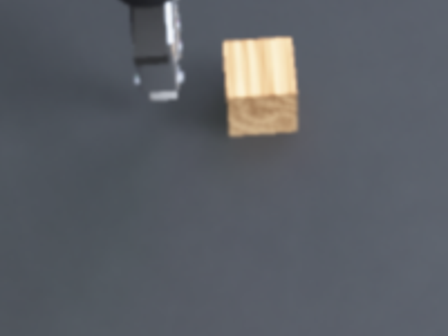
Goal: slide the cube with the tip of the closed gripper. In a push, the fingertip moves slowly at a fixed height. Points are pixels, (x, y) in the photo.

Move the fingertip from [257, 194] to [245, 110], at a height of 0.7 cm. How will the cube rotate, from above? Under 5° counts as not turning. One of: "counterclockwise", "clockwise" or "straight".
clockwise
